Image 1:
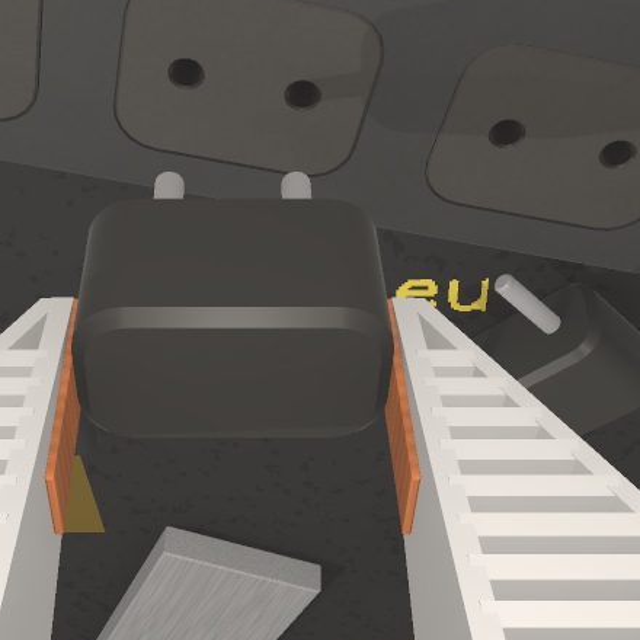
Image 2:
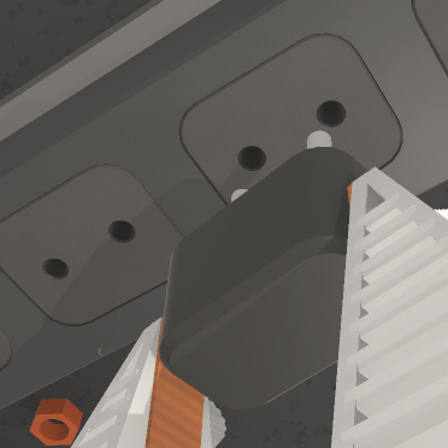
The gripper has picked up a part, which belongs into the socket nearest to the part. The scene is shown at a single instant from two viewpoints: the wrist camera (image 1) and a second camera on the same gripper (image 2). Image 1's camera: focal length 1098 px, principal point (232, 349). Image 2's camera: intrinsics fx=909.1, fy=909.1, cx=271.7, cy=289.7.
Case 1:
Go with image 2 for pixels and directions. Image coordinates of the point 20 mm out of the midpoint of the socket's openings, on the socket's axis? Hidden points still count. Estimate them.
(291, 185)
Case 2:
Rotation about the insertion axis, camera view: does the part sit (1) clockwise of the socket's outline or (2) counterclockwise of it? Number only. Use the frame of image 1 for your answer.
2
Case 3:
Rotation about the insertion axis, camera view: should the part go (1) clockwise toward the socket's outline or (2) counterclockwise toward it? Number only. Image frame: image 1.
1
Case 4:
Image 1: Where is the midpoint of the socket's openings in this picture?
(244, 84)
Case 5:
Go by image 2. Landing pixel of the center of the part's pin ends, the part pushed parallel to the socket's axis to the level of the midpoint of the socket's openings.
(280, 122)
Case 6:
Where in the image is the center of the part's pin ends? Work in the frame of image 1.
(232, 181)
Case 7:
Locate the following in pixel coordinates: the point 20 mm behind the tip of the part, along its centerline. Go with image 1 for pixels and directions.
(232, 264)
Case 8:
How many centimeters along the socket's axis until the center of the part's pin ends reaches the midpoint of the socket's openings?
1.96 cm
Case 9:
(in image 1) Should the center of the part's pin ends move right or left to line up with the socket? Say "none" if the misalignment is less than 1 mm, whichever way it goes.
none
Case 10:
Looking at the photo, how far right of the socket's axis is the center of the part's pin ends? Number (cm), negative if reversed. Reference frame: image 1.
-0.03
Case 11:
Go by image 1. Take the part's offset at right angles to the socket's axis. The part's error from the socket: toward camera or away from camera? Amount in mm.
Away from camera, 3.8 mm.
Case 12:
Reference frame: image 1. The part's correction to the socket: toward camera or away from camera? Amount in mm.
Toward camera, 3.8 mm.
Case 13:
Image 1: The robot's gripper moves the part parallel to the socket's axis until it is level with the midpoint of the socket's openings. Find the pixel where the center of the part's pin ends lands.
(240, 104)
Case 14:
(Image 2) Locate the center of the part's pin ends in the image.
(280, 168)
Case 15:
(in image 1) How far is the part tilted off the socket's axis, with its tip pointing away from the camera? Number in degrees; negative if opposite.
+6
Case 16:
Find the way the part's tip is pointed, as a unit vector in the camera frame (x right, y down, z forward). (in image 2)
[0.00, -0.68, 0.73]
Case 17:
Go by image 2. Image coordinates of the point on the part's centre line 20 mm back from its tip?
(280, 237)
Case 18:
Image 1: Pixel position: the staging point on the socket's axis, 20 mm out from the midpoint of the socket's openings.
(236, 163)
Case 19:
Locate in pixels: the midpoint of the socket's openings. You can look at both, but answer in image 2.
(290, 136)
